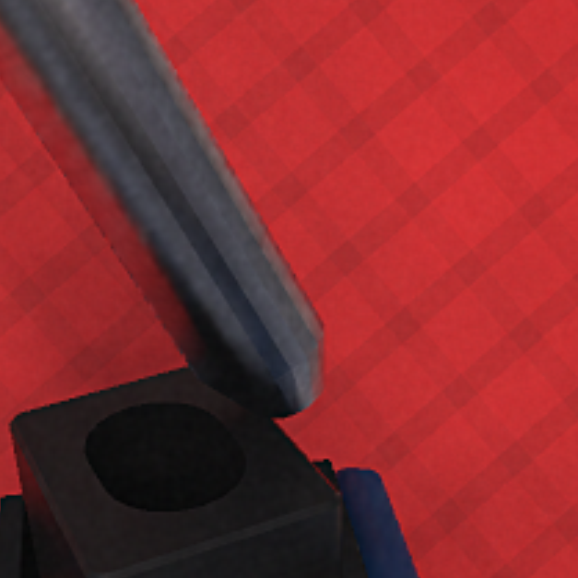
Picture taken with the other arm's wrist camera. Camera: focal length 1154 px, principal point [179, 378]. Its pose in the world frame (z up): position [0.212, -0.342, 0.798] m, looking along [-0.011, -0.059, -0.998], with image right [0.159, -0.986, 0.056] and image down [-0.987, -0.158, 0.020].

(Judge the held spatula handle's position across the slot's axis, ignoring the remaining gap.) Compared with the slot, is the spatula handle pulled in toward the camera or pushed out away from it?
Pushed out

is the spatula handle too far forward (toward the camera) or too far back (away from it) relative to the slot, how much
too far back, 3.7 mm

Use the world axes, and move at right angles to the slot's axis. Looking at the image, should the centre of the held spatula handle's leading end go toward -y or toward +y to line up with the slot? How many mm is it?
+y, 8.0 mm

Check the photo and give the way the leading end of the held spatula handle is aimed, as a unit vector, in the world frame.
[-0.67, -0.64, -0.36]

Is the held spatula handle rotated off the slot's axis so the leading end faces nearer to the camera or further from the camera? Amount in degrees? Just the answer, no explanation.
nearer, 4°

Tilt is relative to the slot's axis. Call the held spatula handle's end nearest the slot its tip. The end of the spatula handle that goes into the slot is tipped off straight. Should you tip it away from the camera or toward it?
away

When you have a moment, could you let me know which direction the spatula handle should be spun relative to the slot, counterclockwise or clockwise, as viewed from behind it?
Clockwise

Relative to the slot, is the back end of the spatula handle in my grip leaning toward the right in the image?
No

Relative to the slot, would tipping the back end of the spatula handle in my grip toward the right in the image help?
Yes

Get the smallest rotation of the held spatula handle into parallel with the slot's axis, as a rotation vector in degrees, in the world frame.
[14, -2, -22]

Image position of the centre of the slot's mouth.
[163, 453]

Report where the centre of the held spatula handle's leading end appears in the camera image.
[286, 394]

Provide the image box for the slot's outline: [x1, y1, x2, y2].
[84, 402, 246, 511]

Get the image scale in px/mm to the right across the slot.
15.2

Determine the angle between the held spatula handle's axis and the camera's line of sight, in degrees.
63°

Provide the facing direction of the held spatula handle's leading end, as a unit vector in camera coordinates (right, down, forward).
[0.51, 0.76, 0.41]

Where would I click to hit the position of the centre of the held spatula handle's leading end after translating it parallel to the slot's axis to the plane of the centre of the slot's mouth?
[286, 412]
